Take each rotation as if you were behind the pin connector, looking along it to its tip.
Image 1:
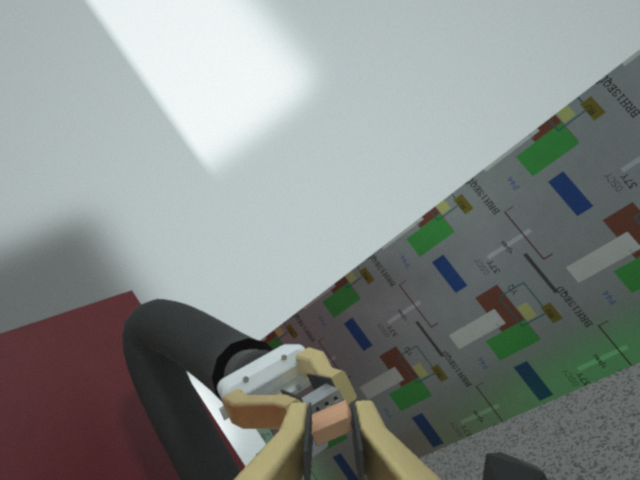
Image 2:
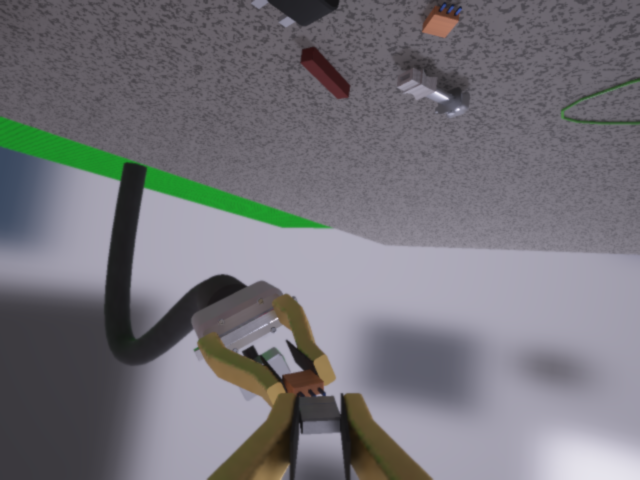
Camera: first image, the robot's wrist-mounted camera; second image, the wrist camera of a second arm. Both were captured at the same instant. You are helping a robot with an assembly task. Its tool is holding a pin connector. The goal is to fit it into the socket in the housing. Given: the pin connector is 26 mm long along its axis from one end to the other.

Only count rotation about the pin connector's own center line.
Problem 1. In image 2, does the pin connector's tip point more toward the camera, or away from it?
toward
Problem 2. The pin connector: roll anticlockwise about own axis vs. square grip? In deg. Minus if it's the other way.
22
